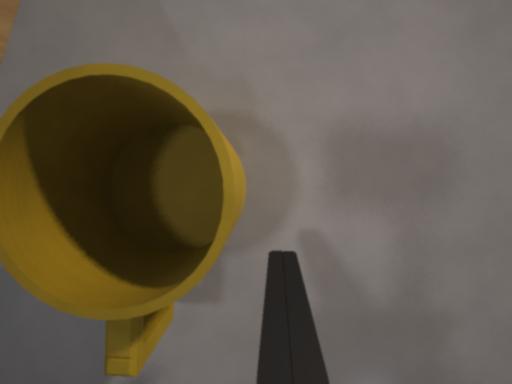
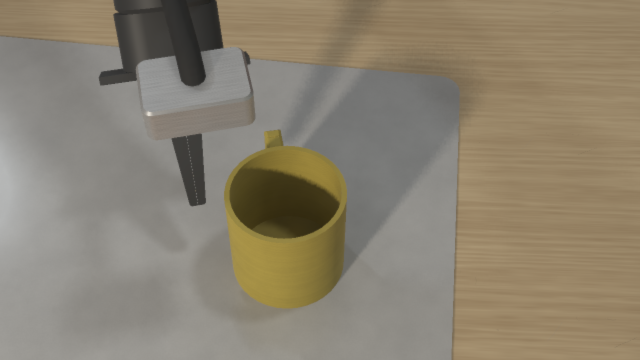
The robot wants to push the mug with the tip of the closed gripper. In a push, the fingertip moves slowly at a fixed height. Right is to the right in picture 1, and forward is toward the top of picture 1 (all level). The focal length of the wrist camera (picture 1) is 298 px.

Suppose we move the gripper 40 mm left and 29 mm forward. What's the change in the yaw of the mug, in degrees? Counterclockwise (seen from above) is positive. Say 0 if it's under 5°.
17

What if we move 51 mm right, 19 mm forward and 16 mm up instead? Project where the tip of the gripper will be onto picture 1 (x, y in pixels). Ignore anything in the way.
[426, 214]

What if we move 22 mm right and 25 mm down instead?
[322, 242]

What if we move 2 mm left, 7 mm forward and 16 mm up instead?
[281, 244]

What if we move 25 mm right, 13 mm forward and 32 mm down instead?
[324, 214]
